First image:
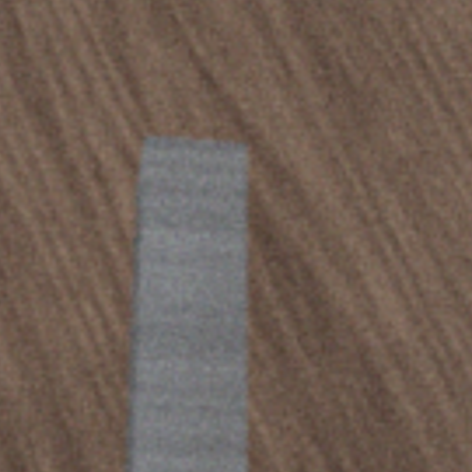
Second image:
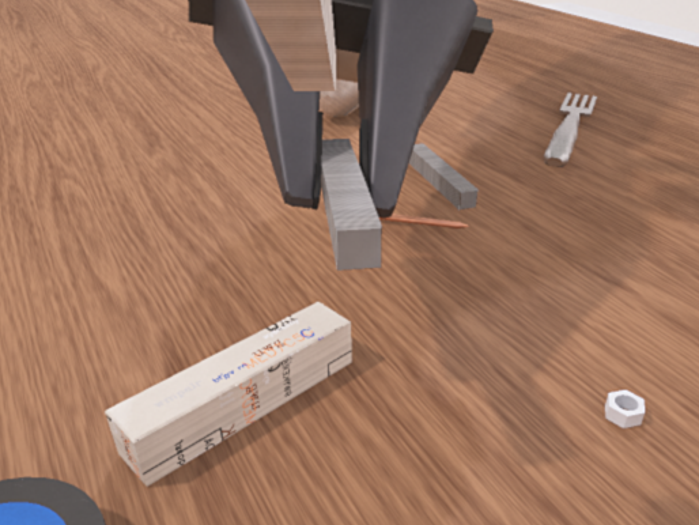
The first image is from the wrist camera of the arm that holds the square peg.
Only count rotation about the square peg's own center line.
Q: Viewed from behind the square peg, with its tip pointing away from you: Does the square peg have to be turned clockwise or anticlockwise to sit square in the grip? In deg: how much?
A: 11° anticlockwise
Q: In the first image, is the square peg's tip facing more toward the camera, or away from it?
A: away
